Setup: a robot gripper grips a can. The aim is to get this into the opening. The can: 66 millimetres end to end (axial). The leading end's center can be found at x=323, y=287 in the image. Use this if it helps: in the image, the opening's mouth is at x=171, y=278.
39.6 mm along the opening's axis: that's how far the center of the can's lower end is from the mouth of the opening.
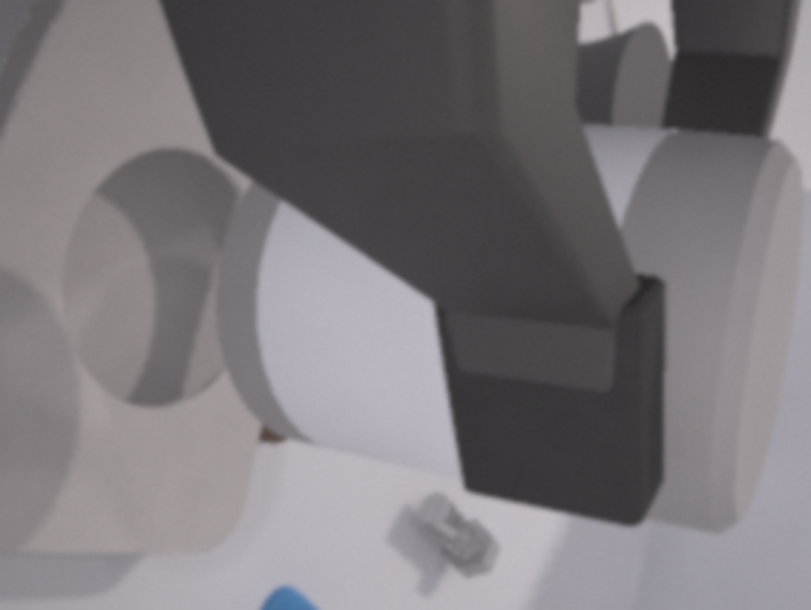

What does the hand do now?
It's lined up and straight, so slide it straight in.
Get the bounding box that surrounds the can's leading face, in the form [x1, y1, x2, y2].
[217, 146, 403, 426]
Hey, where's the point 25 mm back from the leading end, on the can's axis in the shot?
x=462, y=299
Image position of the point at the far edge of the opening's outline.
x=260, y=282
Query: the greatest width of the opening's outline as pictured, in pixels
262
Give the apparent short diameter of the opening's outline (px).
196
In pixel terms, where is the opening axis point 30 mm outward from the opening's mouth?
x=280, y=283
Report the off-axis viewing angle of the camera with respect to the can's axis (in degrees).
48.4
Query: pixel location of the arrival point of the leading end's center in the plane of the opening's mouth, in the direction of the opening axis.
x=170, y=278
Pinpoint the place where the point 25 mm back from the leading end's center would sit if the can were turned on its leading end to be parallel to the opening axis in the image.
x=462, y=299
